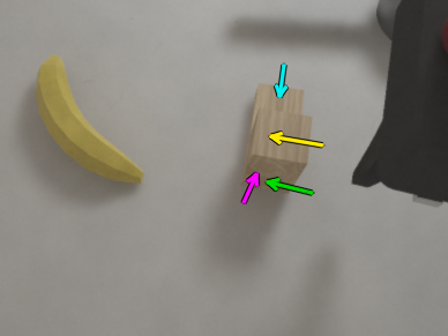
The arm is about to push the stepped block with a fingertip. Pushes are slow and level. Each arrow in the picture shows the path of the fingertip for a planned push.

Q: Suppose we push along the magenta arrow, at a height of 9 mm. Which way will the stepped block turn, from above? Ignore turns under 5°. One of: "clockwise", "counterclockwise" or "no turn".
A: no turn
